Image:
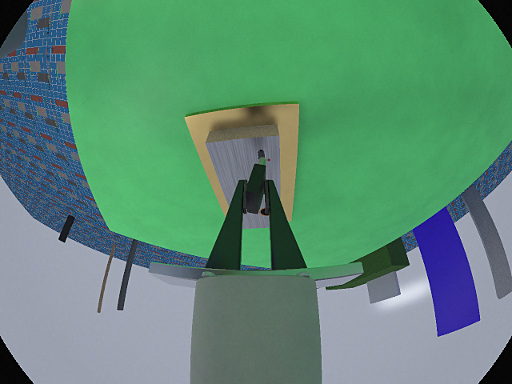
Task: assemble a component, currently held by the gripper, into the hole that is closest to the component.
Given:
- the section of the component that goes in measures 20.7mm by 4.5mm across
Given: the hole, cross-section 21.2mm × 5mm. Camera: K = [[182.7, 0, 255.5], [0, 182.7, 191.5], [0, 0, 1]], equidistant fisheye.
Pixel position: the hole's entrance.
(261, 160)
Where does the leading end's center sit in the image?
(262, 168)
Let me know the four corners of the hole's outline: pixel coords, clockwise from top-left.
(257, 150), (264, 149), (266, 169), (259, 170)
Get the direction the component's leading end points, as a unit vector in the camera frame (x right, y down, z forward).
[0.22, -0.77, 0.60]
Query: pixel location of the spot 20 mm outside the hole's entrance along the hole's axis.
(262, 178)
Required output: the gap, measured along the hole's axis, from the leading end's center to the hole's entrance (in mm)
16.5 mm
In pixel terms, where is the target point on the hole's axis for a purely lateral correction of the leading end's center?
(262, 175)
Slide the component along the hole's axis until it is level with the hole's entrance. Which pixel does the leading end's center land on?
(262, 153)
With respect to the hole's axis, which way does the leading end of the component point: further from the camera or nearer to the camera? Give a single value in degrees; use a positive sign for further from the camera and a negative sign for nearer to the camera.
-1
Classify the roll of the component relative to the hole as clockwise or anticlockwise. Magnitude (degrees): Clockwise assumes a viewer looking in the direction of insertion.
Clockwise, 6 degrees
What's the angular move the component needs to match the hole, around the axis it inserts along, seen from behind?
6 degrees counterclockwise
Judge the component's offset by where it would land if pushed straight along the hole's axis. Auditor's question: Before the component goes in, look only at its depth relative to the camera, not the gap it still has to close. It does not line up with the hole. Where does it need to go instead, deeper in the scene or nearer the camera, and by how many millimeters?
Deeper in the scene, 7.1 mm
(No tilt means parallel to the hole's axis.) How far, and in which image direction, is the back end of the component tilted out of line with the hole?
13° to the left
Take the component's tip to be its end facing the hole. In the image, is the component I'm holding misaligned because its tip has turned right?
Yes
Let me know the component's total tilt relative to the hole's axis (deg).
13 degrees
